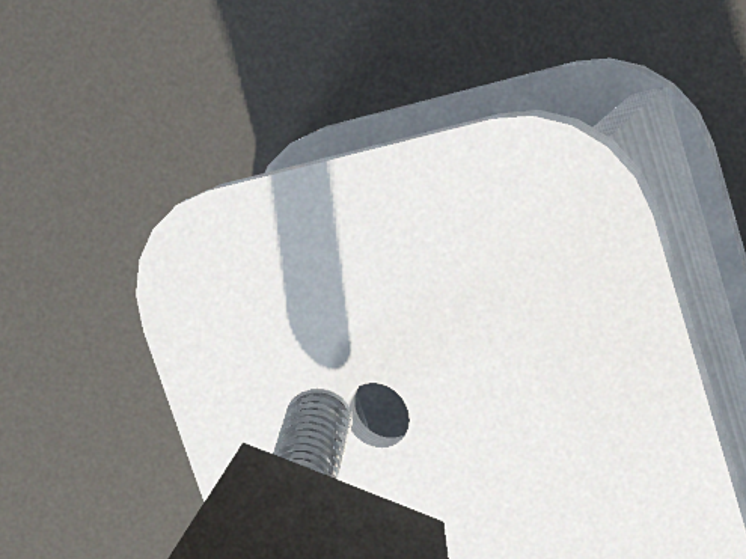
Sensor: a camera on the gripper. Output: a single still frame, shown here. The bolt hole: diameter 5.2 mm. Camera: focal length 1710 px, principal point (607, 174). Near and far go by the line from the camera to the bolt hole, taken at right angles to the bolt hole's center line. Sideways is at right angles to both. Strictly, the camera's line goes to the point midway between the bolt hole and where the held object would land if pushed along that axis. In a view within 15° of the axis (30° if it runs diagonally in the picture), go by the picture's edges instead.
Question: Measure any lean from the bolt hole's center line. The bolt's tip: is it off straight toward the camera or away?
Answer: Away, by 4°.
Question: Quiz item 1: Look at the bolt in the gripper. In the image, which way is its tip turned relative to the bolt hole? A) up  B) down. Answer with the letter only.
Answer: A
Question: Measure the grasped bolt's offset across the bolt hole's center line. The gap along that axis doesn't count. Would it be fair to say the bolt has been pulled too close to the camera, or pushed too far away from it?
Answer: pushed
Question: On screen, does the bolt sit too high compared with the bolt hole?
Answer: Yes
